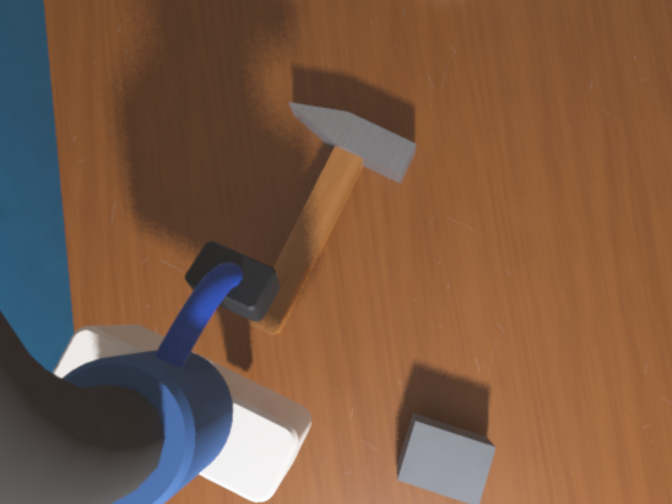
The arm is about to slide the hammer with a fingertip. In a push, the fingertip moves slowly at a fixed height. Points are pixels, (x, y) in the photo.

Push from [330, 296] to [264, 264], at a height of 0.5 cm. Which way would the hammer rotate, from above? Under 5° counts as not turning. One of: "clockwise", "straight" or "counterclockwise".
clockwise
